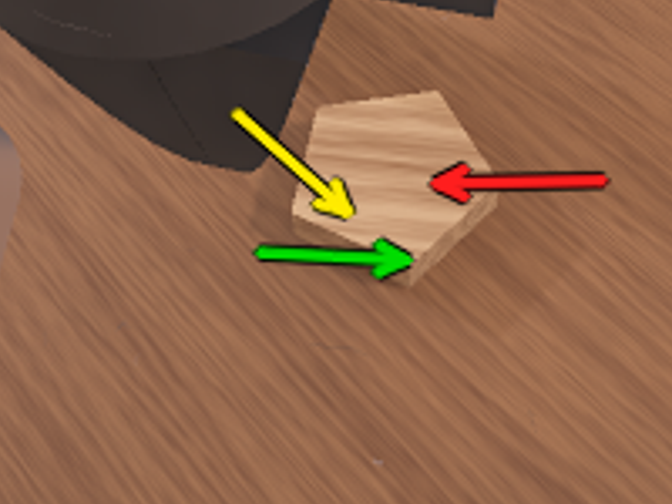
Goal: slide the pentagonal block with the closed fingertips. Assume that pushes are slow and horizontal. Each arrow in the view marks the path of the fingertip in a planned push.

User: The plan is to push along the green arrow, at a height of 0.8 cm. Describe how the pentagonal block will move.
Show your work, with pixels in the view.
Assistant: The push goes from (260, 252) to (405, 260).
In the view, it goes mostly right.
The center of mass is at (391, 180).
The push's line passes below the center of mass.
Pushing right, below the center of mass, turns it counterclockwise.
Answer: It slides, and turns counterclockwise by about 15° (seen from above).
